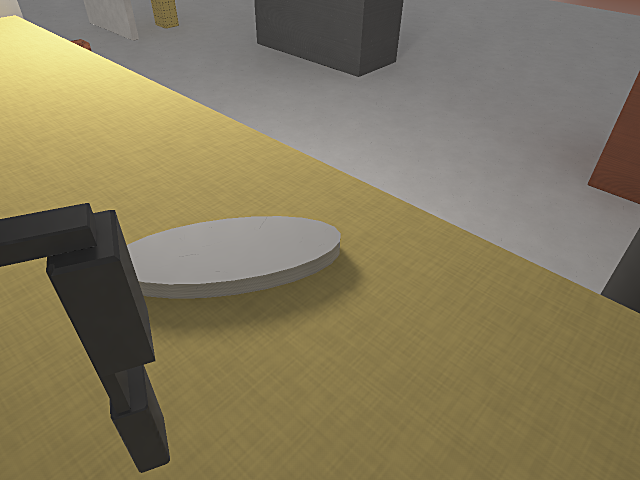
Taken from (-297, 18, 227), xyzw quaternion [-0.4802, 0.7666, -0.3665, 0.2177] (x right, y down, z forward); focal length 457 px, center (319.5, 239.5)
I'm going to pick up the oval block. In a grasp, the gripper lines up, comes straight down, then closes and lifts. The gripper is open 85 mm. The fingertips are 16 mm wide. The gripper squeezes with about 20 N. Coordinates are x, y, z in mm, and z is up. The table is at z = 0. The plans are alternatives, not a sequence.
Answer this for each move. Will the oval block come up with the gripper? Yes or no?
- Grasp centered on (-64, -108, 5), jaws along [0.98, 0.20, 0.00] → No
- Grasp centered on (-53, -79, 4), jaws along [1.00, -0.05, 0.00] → Yes
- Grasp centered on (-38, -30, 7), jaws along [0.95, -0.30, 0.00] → Yes
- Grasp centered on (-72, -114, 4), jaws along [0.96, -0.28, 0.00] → No
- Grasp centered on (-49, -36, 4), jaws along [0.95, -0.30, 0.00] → Yes
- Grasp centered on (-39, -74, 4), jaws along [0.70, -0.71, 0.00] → No
